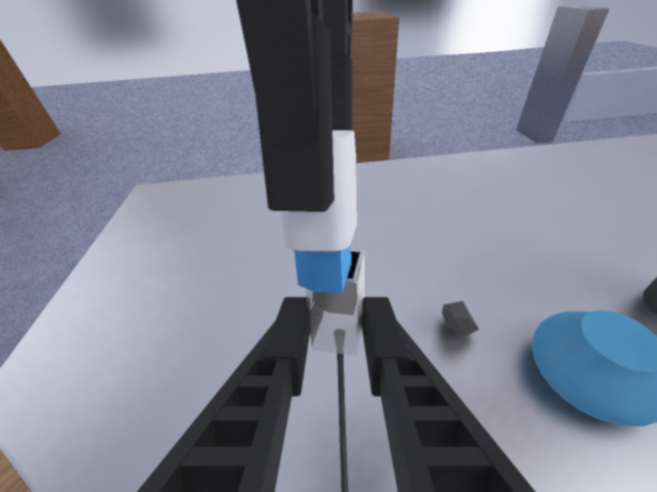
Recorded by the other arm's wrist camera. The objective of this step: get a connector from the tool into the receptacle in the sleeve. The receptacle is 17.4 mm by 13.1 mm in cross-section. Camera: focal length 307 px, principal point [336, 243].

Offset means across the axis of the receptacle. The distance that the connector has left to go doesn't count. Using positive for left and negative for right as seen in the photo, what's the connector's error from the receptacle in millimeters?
+3.7 mm
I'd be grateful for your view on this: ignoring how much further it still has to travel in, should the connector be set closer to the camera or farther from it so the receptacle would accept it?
farther
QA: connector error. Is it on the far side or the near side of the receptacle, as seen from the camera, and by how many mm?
Near side, 8.9 mm
